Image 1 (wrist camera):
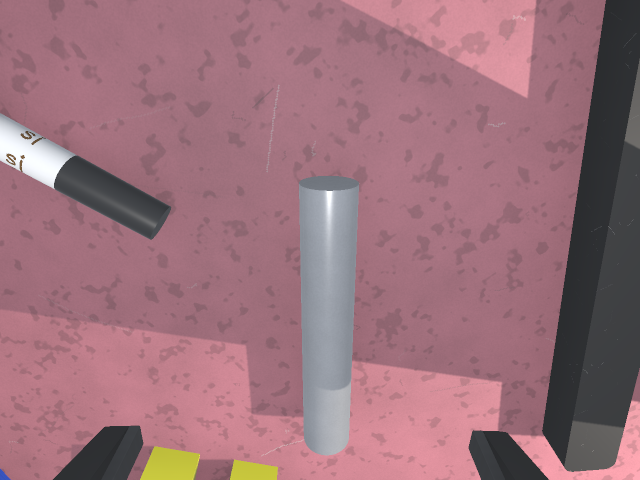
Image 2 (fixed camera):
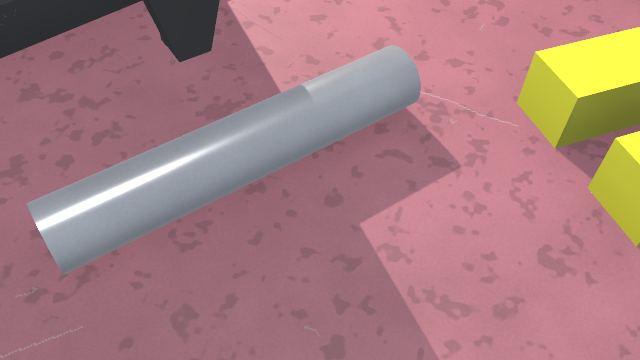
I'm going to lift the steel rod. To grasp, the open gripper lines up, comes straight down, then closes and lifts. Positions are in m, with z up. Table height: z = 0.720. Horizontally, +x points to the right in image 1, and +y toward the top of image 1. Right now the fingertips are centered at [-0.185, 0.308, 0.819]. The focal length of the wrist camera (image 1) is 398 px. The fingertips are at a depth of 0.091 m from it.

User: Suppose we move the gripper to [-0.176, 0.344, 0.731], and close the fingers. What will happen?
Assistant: It swings in the fingers, since they grip too far from its center of mass.
